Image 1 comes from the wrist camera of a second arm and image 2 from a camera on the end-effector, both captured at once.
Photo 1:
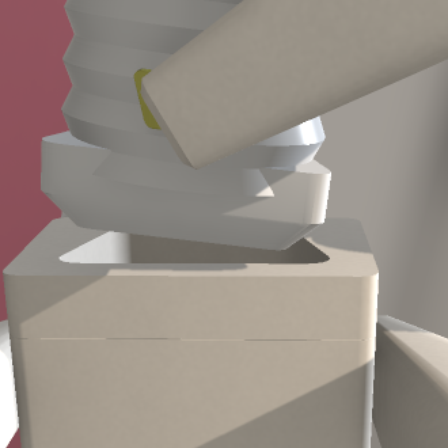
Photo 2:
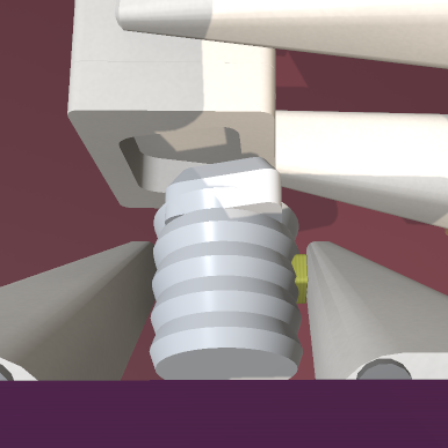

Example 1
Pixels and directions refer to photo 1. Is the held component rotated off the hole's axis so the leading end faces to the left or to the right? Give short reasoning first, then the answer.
Leading end at (185, 223)
20 mm back along its center line: (200, 56)
If it were straight, that would be at (180, 55)
The difference has a component of 19.2 px to the right
At about 8.59 px/mm, that's 19.2 / 8.59 = 2.2 mm
Its back end leans asin(2.2 / 20) = 6° that way, so its leading end points to the left
Answer: left

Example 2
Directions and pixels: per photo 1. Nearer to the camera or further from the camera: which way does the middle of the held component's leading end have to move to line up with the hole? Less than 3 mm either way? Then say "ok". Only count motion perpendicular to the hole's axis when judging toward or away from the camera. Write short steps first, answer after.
Photo 1: leading end at (185, 223), hole at (198, 243)
Photo 2: leading end at (227, 192), hole at (186, 167)
Let g be the gap along the axis, d the offset away from photo 1's camera, and s the offset to the right in photo 1
s ≈ -1.6 mm
In photo 1 it looks 2.4 mm out along the axis: 0.97 g + 0.25 d = 2.4
In photo 2 it looks 7.2 mm across the axis (right is positive): -0.98 d - 0.21 s = 7.2
Solving: g = 4.3 mm, d = -7.0 mm
Answer: further

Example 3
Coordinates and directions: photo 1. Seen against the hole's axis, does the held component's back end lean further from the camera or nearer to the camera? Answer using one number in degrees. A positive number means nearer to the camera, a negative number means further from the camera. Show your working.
If it were straight, the held component would be seen about 77° from end-on
It's seen about 75° from end-on
Its back end leans 77 - 75 = 2° nearer to the camera, so its leading end points further from the camera
Answer: 2

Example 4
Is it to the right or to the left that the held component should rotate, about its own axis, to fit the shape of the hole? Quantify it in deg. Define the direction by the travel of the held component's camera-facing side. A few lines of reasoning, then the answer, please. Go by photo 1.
Across its leading end, its midline runs from (85, 212) to (285, 235)
Matched to the hole, that would run from (85, 212) to (285, 235)
So it's rolled about 0°
Answer: 0 degrees

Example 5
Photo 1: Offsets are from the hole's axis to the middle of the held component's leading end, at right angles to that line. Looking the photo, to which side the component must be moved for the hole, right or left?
Right

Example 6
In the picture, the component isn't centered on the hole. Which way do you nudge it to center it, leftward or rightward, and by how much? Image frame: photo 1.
Rightward, 1.6 mm

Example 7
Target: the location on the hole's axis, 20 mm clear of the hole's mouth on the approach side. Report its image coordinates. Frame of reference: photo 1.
(194, 87)

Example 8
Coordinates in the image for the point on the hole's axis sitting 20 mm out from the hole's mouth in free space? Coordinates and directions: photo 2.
(182, 277)

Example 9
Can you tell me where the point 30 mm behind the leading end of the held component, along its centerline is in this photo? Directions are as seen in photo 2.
(227, 357)

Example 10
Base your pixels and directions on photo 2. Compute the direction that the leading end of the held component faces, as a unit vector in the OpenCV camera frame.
[-0.03, -0.94, 0.33]

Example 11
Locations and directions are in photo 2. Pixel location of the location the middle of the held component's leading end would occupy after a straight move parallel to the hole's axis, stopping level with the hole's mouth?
(227, 169)

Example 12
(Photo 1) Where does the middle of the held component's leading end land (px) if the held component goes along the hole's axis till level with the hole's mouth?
(186, 257)

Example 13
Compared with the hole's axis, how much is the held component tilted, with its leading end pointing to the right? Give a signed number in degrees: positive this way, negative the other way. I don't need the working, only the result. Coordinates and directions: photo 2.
-1
